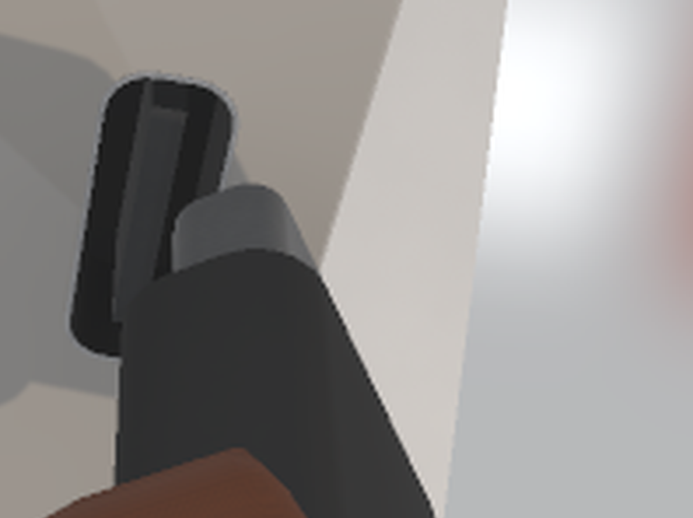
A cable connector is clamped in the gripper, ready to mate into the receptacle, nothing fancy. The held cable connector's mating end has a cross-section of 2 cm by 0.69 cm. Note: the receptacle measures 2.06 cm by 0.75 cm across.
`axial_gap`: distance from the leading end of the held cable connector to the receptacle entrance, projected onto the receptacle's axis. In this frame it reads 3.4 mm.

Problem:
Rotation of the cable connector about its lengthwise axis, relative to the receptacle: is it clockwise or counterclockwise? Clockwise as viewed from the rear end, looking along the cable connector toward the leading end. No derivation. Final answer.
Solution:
counterclockwise
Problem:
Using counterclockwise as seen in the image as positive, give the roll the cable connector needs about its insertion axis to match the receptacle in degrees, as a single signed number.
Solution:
-35
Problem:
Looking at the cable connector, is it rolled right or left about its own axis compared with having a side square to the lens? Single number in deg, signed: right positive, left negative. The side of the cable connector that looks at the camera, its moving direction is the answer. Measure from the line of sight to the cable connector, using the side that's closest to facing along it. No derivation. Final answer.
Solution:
-19
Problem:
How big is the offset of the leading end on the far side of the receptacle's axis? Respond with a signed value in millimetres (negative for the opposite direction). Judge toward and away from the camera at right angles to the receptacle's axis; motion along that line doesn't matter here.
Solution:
4.2
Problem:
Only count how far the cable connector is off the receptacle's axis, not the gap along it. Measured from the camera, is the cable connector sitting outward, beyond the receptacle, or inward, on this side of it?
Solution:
Outward
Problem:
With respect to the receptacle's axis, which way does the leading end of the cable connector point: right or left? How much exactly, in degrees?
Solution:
0 deg
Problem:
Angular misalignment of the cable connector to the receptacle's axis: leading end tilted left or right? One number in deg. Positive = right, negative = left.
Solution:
0
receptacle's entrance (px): (146, 230)
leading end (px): (280, 316)
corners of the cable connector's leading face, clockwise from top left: (160, 211), (271, 169), (386, 410), (288, 442)
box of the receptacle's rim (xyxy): [64, 69, 241, 366]
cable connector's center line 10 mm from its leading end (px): (287, 426)
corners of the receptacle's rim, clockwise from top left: (111, 69), (241, 92), (177, 366), (64, 349)
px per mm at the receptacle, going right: 16.3
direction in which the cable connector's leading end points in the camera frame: [0.00, -0.71, 0.70]
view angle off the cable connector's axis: 38 deg
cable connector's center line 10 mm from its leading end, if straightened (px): (287, 426)
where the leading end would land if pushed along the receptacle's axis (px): (278, 282)
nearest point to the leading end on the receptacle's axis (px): (145, 263)
